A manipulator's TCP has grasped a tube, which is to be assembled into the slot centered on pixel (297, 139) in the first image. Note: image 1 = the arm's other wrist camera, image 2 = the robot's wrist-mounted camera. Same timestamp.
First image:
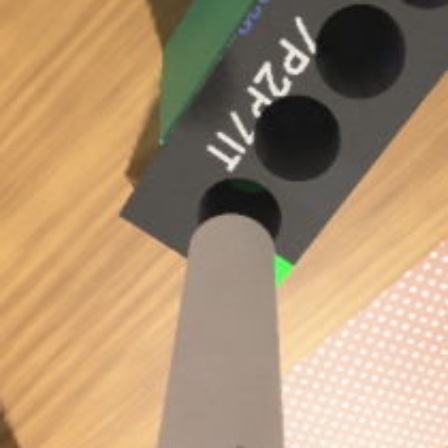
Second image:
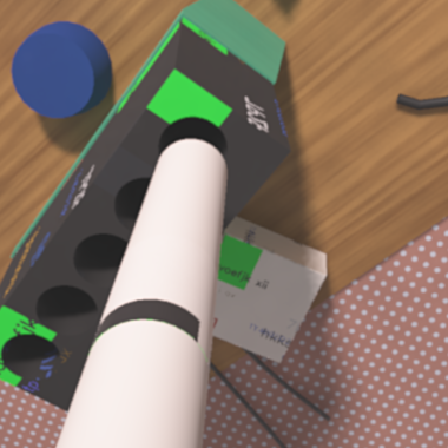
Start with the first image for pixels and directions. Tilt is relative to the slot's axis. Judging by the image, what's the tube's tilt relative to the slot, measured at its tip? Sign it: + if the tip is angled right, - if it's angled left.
-4°
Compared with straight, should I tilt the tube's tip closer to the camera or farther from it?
Farther from the camera.
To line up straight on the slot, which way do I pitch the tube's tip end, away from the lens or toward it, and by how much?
Away from the lens, 3°
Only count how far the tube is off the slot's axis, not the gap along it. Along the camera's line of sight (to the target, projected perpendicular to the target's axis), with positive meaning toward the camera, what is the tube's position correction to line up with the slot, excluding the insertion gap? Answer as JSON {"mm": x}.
{"mm": 24.6}
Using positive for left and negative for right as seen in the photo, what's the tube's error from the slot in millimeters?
+11.5 mm
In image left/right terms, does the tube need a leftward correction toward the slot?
No
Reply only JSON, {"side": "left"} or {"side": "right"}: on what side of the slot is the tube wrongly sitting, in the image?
{"side": "left"}
